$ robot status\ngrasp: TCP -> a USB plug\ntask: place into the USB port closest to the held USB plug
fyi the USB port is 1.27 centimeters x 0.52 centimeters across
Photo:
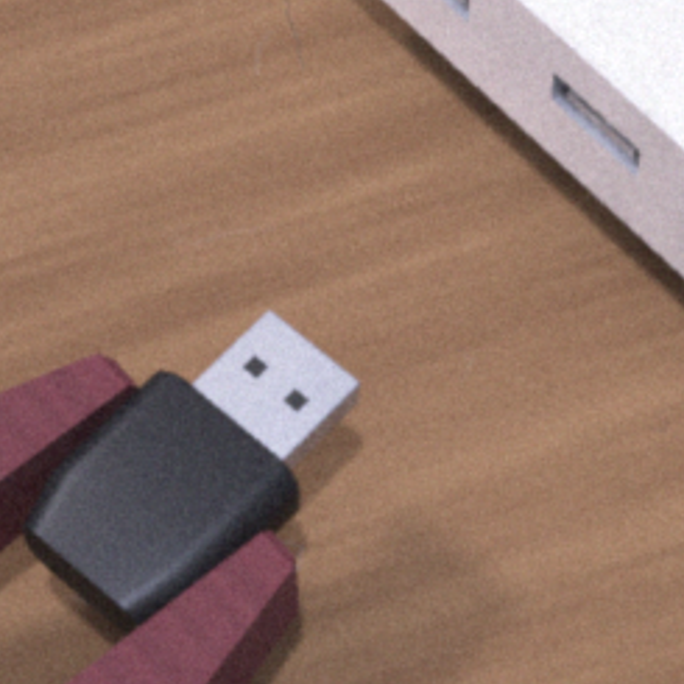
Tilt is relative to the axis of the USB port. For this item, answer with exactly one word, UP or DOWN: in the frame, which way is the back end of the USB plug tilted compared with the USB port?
DOWN
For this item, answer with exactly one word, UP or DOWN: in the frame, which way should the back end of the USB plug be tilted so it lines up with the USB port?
UP
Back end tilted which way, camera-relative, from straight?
Toward the camera.
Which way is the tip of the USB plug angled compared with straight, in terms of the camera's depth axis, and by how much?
Away from the camera, 5°
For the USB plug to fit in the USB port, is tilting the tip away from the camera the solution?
No
